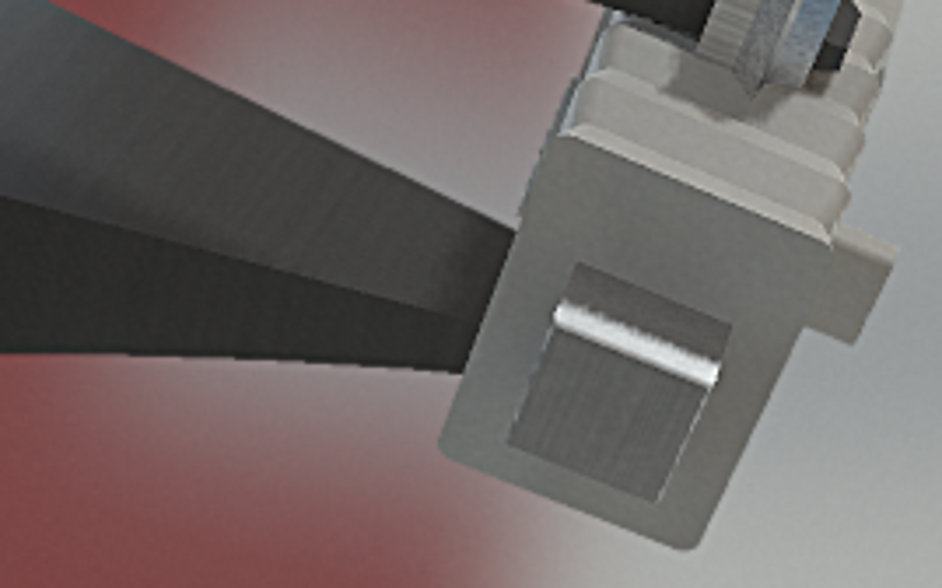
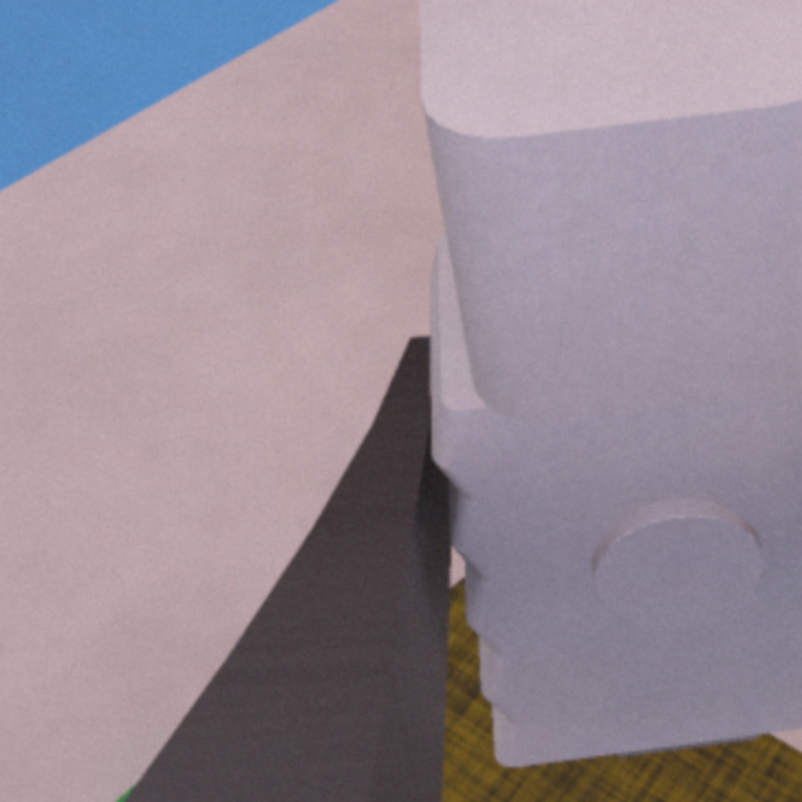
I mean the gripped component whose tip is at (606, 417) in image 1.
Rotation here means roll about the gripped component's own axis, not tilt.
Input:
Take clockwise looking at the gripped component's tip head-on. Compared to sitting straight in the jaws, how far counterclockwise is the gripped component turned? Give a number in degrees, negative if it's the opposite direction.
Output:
-4.1
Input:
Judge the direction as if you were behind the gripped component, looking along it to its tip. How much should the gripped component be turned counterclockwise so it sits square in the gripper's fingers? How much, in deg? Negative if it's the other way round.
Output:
-4.1
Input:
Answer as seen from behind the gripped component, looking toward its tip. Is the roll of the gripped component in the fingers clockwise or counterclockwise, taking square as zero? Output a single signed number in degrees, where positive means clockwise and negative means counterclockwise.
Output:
-4.1
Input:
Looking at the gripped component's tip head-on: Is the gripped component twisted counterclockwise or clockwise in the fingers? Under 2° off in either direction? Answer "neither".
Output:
Clockwise
